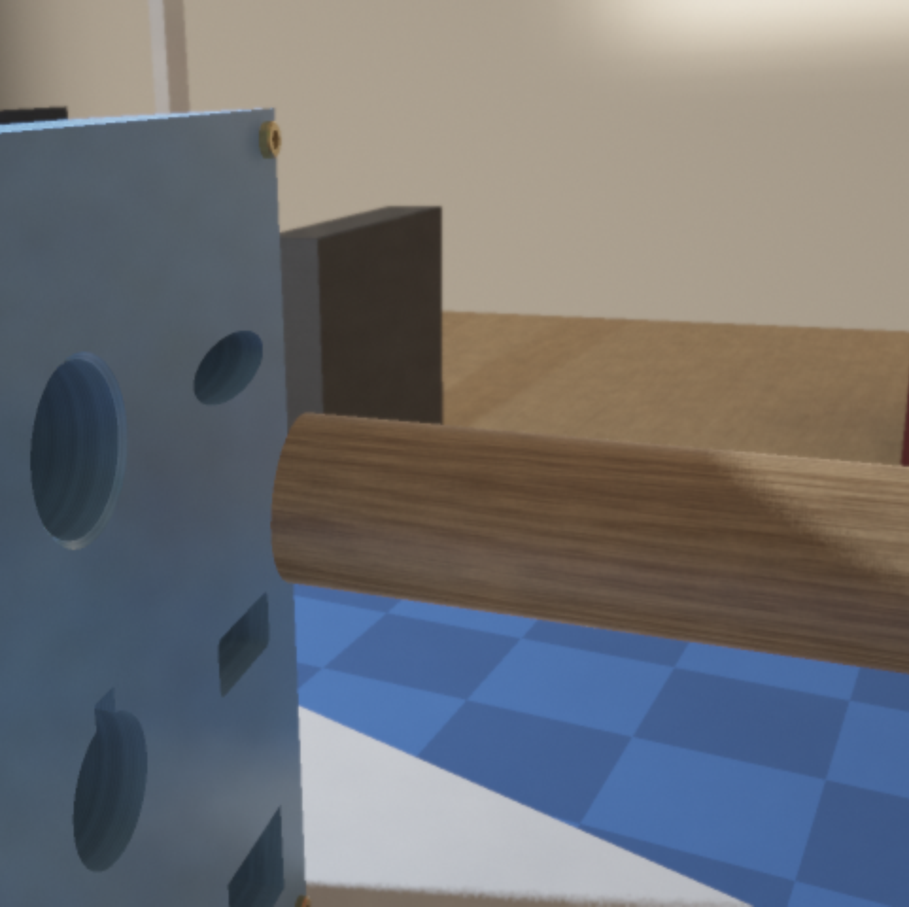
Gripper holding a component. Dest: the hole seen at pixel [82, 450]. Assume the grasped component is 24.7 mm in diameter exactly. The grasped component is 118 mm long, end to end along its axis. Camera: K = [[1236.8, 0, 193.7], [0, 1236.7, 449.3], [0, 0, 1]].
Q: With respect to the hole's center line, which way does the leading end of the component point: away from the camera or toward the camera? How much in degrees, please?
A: Toward, 1°
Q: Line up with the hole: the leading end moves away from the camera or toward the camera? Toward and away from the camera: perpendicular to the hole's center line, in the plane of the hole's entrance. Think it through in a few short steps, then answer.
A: Leading end at (300, 497), hole at (82, 450)
Gap along the axis ≈ 24.9 mm
Pushed straight in, it lands at (145, 485)
Its miss has a component of 65.1 px away from the camera
Scale that way ≈ 3.19 px/mm
Offset = 65.1 / 3.19 = 20.4 mm
So: Toward
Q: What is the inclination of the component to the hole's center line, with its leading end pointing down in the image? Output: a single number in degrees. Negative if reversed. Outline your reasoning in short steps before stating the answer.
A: Leading end at (300, 497)
50 mm back along its center line: (670, 541)
If it were straight, that would be at (671, 526)
The difference has a component of 15.1 px down in the image
At about 7.82 px/mm, that's 15.1 / 7.82 = 1.9 mm
Its back end leans asin(1.9 / 50) = 2° that way, so its leading end points up in the image
So: -2
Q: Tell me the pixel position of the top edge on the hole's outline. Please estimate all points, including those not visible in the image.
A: (89, 359)
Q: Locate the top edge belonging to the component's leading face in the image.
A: (309, 412)
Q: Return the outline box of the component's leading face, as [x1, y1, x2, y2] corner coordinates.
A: [270, 413, 326, 582]
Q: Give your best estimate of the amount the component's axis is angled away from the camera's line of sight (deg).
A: 72°
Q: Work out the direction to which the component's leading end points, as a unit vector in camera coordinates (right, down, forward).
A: [-0.92, -0.10, 0.39]
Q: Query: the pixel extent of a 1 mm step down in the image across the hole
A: 7.3
